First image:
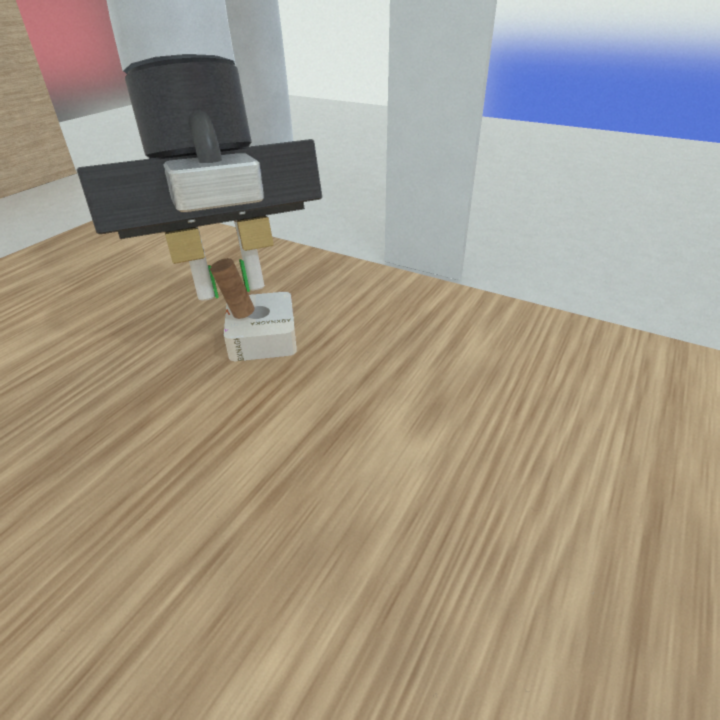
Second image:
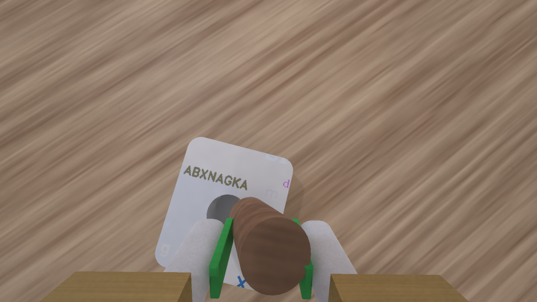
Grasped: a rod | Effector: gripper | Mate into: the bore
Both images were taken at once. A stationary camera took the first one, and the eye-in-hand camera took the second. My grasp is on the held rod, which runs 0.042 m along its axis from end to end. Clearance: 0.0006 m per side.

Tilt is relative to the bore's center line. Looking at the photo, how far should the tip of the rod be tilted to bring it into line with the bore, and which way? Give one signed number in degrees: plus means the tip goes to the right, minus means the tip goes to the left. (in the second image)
13°

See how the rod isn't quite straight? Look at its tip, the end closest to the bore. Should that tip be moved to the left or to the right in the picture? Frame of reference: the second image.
Right

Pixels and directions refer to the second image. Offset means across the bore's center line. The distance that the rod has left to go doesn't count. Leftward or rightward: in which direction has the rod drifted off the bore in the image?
Rightward

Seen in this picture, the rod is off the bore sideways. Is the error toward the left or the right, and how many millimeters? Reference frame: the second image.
Toward the right, 10.5 mm

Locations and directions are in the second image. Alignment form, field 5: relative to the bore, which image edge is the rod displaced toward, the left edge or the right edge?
Right edge
